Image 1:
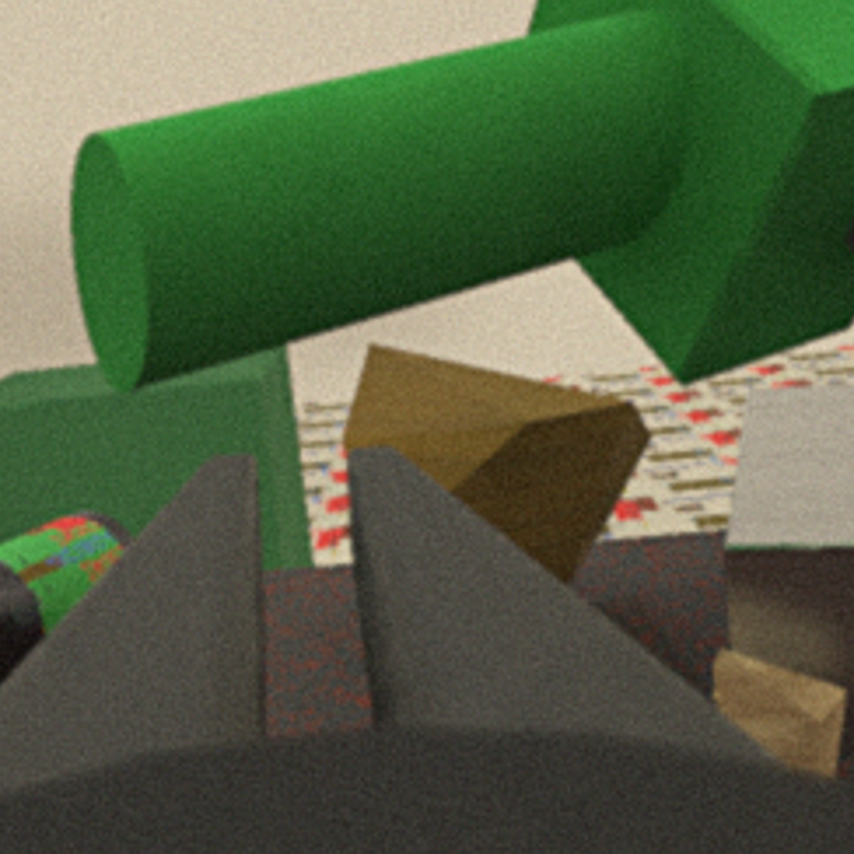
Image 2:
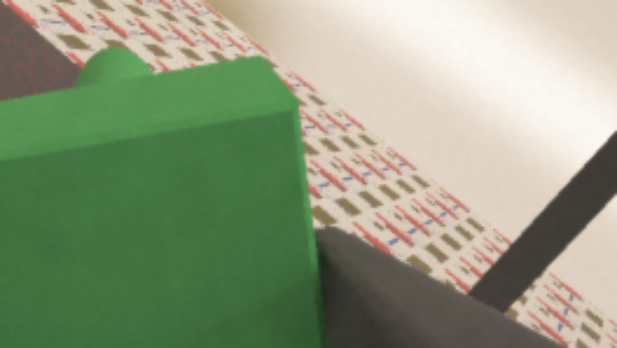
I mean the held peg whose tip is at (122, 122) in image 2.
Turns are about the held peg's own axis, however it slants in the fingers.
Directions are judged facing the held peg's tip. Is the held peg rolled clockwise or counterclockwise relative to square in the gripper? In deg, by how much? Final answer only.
7° clockwise
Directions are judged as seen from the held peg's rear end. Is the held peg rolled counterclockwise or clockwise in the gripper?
Counterclockwise
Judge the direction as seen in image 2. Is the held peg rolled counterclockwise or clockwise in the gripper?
Counterclockwise
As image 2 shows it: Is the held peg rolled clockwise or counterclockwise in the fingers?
Counterclockwise
